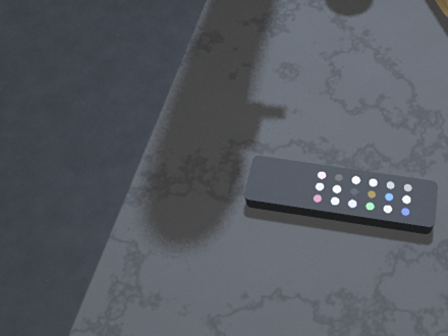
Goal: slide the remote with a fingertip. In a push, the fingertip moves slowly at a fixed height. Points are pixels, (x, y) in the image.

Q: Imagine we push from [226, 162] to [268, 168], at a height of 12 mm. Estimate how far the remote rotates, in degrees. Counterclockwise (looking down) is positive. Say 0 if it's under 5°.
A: 0
